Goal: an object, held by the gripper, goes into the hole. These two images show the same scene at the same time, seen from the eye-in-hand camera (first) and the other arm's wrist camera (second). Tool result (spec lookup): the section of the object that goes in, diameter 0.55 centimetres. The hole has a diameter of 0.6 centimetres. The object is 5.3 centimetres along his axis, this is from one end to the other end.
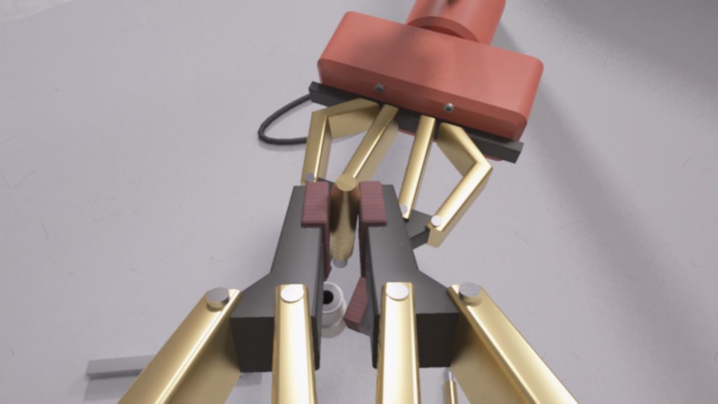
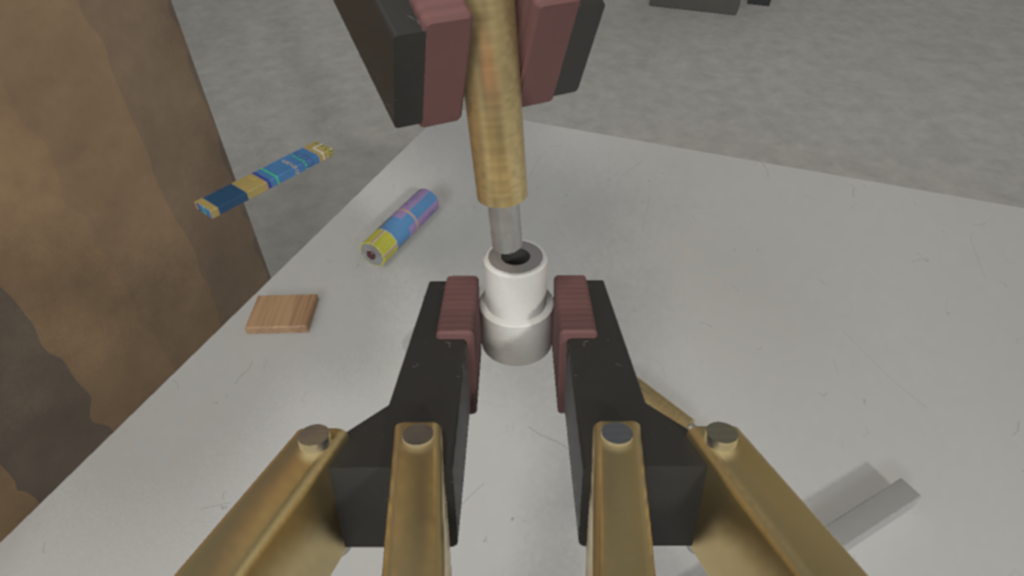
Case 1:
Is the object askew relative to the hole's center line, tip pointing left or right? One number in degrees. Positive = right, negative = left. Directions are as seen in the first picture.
-2

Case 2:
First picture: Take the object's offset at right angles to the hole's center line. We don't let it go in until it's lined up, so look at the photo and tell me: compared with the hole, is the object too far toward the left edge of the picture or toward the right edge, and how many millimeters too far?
Toward the right edge, 6 mm

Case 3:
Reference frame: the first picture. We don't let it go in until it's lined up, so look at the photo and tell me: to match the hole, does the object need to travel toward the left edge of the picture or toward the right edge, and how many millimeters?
Toward the left edge, 6 mm

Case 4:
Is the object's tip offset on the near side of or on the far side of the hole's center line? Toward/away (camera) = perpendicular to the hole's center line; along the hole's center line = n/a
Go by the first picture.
far side

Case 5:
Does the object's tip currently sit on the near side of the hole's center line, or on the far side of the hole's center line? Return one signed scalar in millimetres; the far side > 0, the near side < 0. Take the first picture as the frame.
9

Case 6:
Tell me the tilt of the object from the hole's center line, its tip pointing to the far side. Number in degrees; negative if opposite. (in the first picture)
3

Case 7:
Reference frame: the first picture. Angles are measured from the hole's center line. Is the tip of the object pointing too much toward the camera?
No
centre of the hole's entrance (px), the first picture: [326, 297]
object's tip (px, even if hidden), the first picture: [340, 262]
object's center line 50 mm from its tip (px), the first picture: [345, 188]
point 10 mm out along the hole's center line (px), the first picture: [324, 286]
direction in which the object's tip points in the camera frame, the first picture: [-0.07, 0.53, 0.85]
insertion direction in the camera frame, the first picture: [-0.02, 0.57, 0.82]
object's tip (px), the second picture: [507, 247]
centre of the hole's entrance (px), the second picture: [515, 256]
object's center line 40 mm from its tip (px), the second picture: [485, 16]
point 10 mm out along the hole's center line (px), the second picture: [514, 215]
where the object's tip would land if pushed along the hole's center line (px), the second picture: [508, 291]
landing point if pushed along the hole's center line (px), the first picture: [340, 274]

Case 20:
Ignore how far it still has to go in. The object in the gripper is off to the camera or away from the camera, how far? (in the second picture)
To the camera, 11 mm.

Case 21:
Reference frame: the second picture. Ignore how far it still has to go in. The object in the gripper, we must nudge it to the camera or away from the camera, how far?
Away from the camera, 11 mm.
